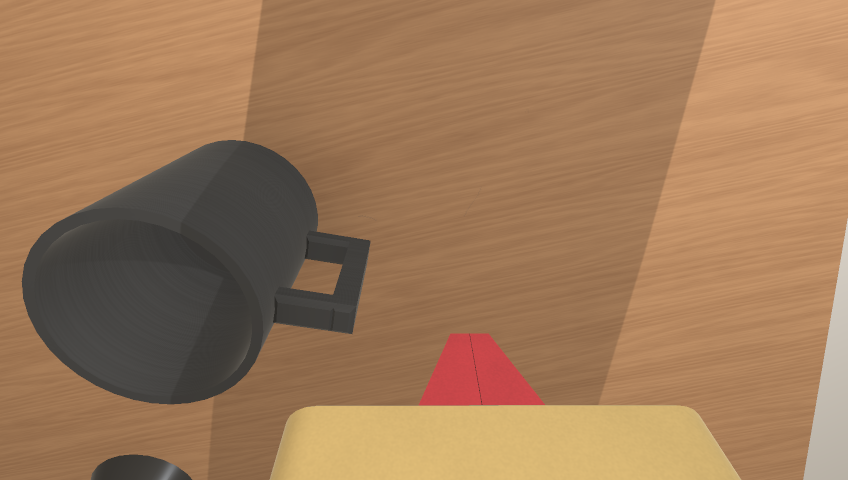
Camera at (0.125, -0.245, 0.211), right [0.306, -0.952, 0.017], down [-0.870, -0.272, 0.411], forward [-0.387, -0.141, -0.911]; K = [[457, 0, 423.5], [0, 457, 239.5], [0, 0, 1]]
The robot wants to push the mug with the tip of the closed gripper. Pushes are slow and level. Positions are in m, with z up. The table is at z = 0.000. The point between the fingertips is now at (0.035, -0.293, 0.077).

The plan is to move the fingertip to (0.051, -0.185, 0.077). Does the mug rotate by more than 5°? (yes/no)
yes

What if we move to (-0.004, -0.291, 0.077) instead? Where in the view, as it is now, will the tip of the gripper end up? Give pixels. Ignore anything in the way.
(428, 418)

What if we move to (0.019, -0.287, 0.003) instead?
(431, 275)

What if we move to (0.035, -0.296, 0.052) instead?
(469, 304)

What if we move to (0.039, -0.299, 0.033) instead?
(472, 276)

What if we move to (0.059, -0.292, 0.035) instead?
(475, 234)

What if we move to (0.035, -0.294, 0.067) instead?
(467, 323)

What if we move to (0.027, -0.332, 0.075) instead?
(557, 380)

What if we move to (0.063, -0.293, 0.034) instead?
(480, 225)
